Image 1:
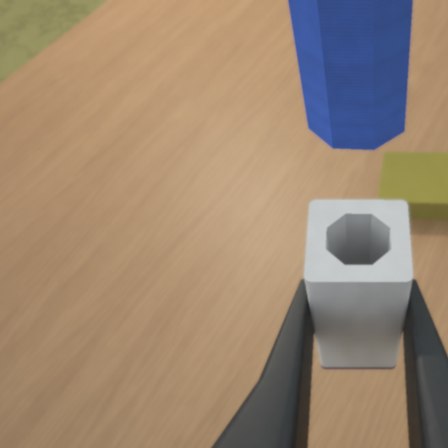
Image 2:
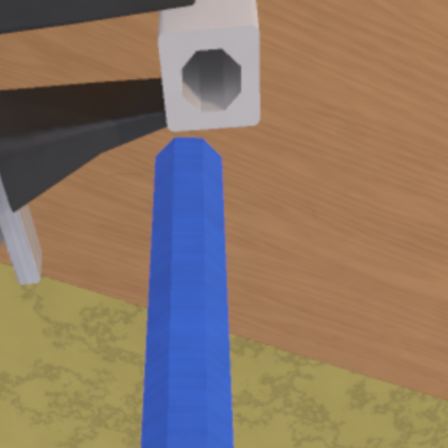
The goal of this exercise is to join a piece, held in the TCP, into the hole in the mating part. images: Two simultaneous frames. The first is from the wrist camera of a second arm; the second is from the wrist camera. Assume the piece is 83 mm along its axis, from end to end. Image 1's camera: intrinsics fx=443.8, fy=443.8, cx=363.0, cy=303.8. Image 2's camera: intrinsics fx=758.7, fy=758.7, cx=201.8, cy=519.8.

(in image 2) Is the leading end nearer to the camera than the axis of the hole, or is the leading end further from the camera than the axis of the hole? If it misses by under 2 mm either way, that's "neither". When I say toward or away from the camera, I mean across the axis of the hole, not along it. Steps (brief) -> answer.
Image 2: leading end at (188, 169), hole at (211, 81)
Image 1: leading end at (357, 116), hole at (358, 238)
Let g be the gap along the axis, d the offset away from image 2's camera, and s the offset to the right in image 2
s ≈ -4.5 mm
In image 2 it looks 13.5 mm out along the axis: 0.46 g + 0.89 d + 0.03 s = 13.5
In image 1 it looks 14.8 mm out along the axis: 0.63 g - 0.04 d + 0.78 s = 14.8
Solving: g = 29.1 mm, d = 0.3 mm
Answer: neither

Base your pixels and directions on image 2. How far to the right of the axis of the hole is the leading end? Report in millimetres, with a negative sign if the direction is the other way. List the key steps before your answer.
Leading end at (188, 169), hole at (211, 81)
Gap along the axis ≈ 29.4 mm
Pushed straight in, it lands at (188, 82)
Its miss has a component of 22.8 px to the left
Scale that way ≈ 5.01 px/mm
Offset = 22.8 / 5.01 = 4.6 mm
Answer: -4.6

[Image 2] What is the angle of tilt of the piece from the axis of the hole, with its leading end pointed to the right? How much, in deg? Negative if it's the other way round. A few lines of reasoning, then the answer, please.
Leading end at (188, 169)
50 mm back along its center line: (187, 367)
If it were straight, that would be at (189, 376)
The difference has a component of 1.0 px to the left
At about 7.04 px/mm, that's 1.0 / 7.04 = 0.1 mm
Its back end leans asin(0.1 / 50) = 0° that way
Answer: 0

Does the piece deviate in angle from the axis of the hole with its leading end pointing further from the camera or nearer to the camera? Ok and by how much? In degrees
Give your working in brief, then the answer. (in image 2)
If it were straight, the piece would be seen about 32° from end-on
It's seen about 30° from end-on
Its back end leans 32 - 30 = 2° nearer to the camera, so its leading end points further from the camera
Answer: 2° further
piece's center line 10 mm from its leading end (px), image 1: (354, 33)
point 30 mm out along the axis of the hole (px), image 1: (358, 89)
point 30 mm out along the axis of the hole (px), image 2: (214, 170)
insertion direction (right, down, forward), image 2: [-0.01, -0.84, 0.54]
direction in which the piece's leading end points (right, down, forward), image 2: [-0.01, -0.82, 0.57]
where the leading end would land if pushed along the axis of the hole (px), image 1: (358, 258)
